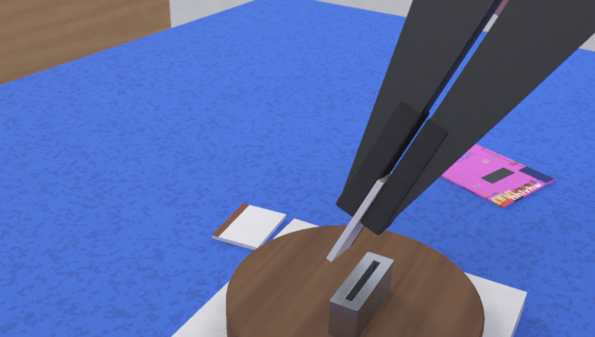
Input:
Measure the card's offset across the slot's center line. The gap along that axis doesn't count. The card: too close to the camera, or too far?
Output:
Too far
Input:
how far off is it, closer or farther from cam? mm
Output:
farther, 6.2 mm
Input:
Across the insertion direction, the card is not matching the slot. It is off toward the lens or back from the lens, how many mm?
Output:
Back from the lens, 6.2 mm.
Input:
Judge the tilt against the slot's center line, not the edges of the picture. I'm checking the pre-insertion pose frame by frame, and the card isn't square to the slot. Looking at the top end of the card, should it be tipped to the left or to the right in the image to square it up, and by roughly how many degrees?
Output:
To the left, about 27°
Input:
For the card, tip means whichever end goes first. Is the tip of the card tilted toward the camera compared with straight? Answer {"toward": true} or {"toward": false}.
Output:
{"toward": true}
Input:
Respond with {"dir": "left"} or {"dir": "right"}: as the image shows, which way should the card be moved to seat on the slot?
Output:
{"dir": "right"}
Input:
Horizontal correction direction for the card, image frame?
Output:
right
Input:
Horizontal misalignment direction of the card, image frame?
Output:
left
